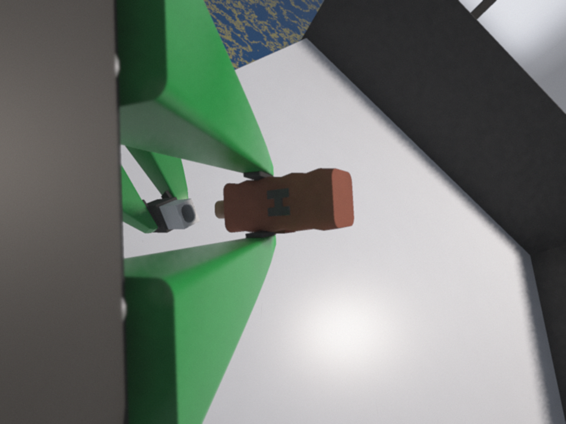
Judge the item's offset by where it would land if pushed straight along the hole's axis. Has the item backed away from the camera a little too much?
Yes
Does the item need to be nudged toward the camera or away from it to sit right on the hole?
Toward it
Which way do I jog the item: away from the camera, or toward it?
toward
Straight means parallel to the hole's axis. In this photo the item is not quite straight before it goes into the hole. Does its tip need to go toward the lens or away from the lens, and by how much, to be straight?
Away from the lens, 2.5°
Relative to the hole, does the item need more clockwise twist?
No.
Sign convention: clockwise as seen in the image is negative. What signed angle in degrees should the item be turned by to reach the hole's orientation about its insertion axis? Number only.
21.7
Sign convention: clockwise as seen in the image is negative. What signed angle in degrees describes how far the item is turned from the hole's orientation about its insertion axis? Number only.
-21.7
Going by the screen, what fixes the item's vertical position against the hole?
Bring it lower
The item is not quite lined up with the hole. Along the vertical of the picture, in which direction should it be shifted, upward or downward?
Downward
